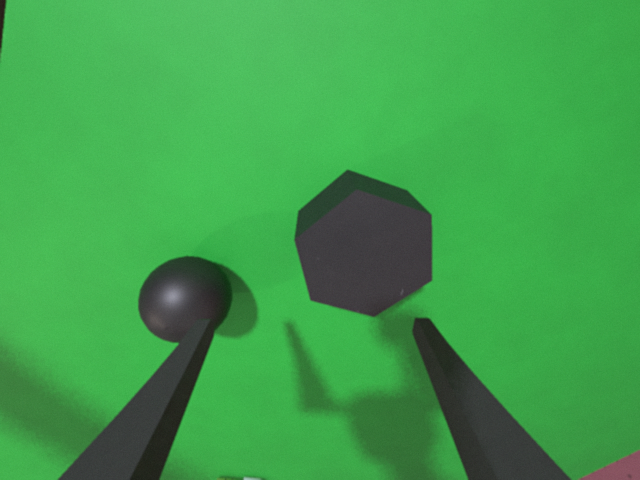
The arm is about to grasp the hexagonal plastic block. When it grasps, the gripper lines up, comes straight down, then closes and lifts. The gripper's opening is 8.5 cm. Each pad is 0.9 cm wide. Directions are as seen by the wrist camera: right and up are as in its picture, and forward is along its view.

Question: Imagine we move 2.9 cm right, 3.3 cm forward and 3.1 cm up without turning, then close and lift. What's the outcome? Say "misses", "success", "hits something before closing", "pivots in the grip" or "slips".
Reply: success

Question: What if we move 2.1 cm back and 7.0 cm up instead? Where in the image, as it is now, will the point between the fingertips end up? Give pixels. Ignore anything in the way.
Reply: [312, 142]

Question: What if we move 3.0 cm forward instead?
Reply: [315, 307]

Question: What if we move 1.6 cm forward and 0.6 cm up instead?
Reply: [314, 302]

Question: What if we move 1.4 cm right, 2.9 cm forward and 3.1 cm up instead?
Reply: [340, 249]
